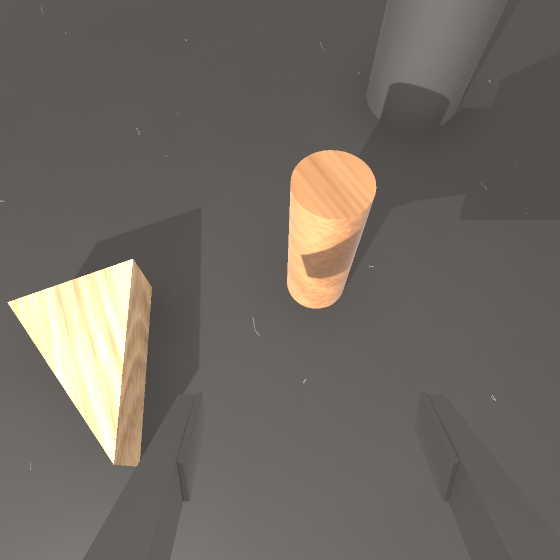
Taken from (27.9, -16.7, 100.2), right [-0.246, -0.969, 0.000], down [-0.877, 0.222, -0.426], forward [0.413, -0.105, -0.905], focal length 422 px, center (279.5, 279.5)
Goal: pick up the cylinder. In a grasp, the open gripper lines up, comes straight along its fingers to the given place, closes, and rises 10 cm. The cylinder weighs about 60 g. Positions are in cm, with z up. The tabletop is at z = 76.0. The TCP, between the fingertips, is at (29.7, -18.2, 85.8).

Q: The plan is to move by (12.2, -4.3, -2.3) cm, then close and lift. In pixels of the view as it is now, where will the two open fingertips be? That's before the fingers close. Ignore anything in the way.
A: (253, 153) and (391, 153)

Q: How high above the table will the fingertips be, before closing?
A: 7.5 cm

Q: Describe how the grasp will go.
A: It's held firmly, and lifts cleanly.
